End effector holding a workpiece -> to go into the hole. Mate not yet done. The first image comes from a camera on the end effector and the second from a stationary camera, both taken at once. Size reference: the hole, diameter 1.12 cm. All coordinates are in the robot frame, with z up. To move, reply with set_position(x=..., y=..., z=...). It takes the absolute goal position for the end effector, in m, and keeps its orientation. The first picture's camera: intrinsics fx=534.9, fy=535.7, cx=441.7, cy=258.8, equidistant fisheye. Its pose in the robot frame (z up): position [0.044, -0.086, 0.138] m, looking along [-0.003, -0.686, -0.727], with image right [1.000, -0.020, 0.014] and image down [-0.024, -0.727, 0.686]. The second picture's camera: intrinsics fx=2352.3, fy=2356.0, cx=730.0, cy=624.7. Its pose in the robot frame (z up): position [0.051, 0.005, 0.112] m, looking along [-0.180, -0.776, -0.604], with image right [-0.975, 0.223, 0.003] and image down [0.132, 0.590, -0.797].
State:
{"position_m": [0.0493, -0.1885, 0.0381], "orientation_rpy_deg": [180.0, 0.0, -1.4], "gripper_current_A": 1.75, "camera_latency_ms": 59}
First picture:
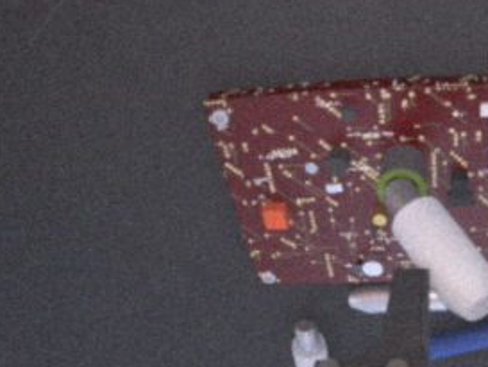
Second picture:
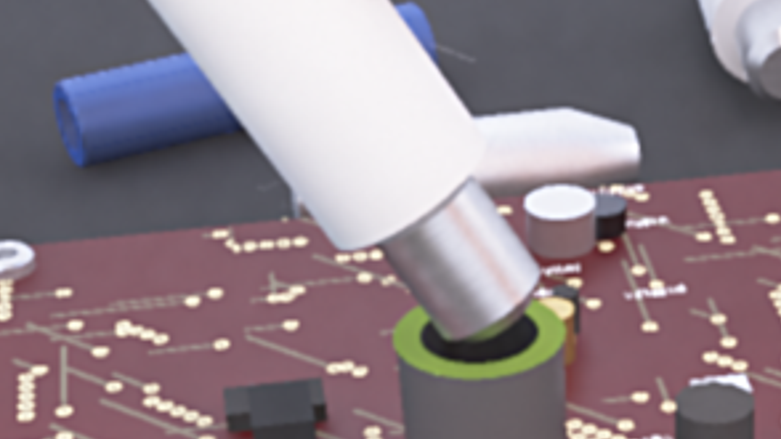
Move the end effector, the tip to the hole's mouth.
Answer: set_position(x=0.0510, y=-0.1921, z=0.0343)
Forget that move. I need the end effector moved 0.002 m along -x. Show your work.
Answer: Now at [0.0493, -0.1885, 0.0381]
Move by [-0.0020, 0.0000, 0.0000]
x: 0.0493 - 0.0020 = 0.0473
y: -0.1885 + 0.0000 = -0.1885
z: 0.0381 + 0.0000 = 0.0381
Final answer: set_position(x=0.0473, y=-0.1885, z=0.0381)
